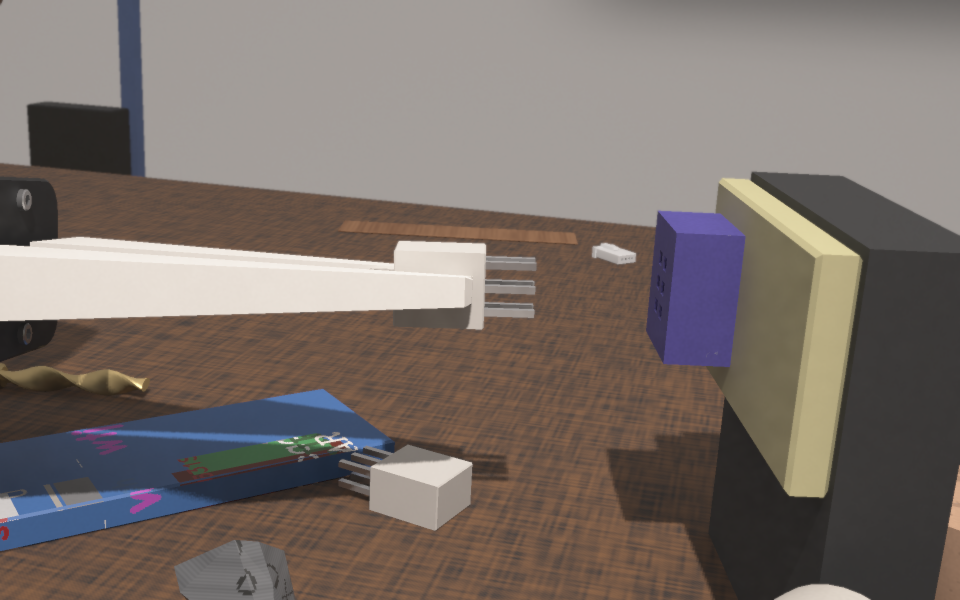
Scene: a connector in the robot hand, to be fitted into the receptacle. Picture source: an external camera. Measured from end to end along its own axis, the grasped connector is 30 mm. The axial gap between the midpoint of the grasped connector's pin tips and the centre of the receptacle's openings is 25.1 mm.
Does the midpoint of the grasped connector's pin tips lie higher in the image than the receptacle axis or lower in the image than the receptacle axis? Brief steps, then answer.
Tip at (534, 287), receptacle at (660, 285)
Gap along the axis ≈ 25.1 mm
Pushed straight in, it lands at (651, 292)
Its miss has a component of 8.2 px toward the bottom of the picture
Scale that way ≈ 4.77 px/mm
Offset = 8.2 / 4.77 = 1.7 mm
So: Lower

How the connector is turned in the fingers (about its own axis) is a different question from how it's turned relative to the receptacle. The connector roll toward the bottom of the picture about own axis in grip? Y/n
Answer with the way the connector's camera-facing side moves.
Yes

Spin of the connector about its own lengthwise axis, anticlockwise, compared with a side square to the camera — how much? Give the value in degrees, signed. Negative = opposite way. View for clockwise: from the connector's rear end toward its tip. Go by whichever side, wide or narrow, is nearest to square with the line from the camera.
-13

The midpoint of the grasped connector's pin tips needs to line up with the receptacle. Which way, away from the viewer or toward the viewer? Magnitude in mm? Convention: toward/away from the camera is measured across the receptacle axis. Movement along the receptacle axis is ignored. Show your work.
Tip at (534, 287), receptacle at (660, 285)
Gap along the axis ≈ 25.1 mm
Pushed straight in, it lands at (651, 292)
Its miss has a component of 8.2 px away from the viewer
Scale that way ≈ 0.9 px/mm
Offset = 8.2 / 0.9 = 9.1 mm
So: 9.1 mm toward

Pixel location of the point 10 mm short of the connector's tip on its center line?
(487, 286)

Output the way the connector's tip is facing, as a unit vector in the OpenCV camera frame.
[1.00, 0.03, 0.00]

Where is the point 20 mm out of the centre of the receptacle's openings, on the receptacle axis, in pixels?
(563, 280)

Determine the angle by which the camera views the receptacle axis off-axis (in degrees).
79

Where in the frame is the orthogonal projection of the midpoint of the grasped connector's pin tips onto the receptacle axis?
(538, 279)
